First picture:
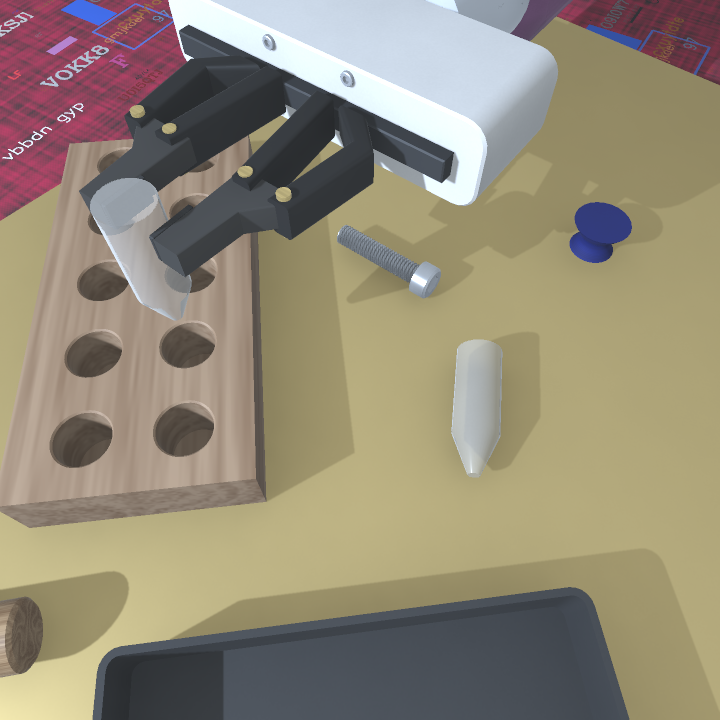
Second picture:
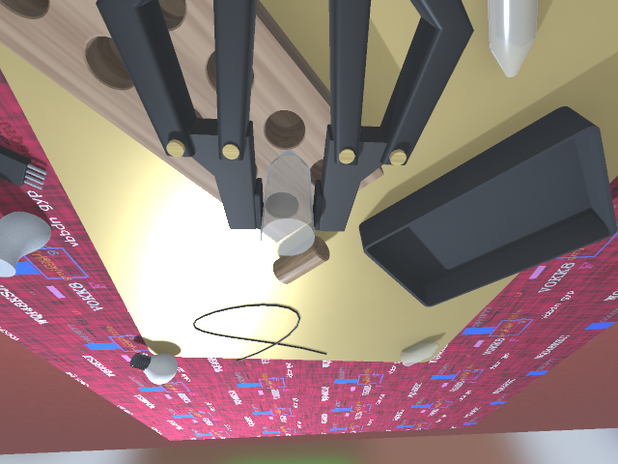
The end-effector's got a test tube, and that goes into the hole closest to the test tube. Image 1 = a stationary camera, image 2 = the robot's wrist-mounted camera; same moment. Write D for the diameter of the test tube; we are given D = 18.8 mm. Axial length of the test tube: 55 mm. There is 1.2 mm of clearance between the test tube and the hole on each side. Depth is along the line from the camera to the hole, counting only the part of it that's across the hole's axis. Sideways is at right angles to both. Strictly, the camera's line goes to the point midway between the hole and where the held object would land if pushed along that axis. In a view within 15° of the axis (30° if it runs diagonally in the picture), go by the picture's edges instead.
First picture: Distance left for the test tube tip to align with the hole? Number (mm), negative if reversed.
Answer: 0.6
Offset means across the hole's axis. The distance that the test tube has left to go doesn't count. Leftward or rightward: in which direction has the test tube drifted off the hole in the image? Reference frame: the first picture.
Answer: Rightward
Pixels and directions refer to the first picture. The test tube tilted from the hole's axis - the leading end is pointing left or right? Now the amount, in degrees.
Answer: 0 degrees
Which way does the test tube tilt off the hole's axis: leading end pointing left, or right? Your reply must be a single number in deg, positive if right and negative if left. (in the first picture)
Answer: 0
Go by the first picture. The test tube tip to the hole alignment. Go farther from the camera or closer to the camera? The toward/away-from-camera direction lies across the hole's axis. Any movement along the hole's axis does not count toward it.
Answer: Farther
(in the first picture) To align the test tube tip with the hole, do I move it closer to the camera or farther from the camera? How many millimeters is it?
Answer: Farther, 2.4 mm
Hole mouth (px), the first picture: (188, 343)
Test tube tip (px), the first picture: (176, 315)
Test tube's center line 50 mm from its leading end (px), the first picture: (130, 214)
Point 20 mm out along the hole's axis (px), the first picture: (174, 314)
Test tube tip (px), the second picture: (289, 153)
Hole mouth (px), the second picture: (285, 130)
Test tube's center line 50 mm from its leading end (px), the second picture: (287, 228)
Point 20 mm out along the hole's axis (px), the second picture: (284, 150)
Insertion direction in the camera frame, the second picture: [-0.03, -0.71, 0.70]
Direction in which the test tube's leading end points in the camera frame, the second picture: [-0.04, -0.71, 0.70]
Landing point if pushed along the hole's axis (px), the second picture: (289, 131)
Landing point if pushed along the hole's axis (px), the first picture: (191, 347)
